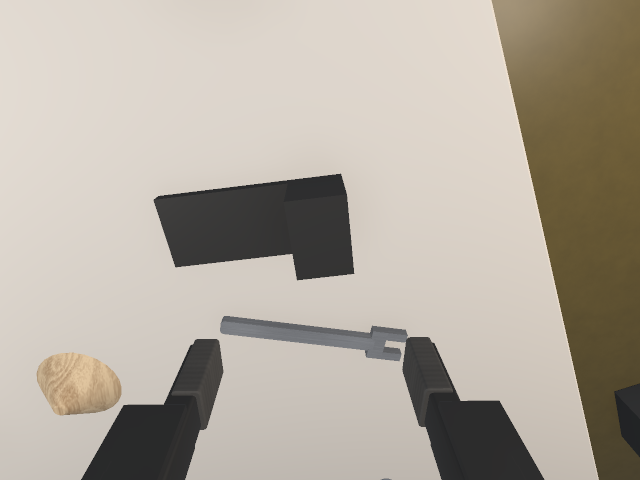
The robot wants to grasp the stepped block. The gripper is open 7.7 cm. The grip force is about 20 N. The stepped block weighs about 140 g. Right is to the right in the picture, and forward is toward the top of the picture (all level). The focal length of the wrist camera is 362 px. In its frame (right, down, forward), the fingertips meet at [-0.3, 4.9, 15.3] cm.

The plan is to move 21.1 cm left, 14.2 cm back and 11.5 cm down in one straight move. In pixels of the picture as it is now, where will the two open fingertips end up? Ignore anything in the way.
[24, 392] and [115, 391]

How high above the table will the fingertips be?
2.5 cm

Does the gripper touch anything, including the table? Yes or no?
No

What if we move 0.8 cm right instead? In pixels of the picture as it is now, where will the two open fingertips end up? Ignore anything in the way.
[240, 355] and [422, 354]

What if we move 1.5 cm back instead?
[225, 383] and [400, 381]

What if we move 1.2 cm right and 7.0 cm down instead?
[268, 273] and [396, 272]

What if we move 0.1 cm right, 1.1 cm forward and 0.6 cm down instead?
[223, 325] and [404, 324]
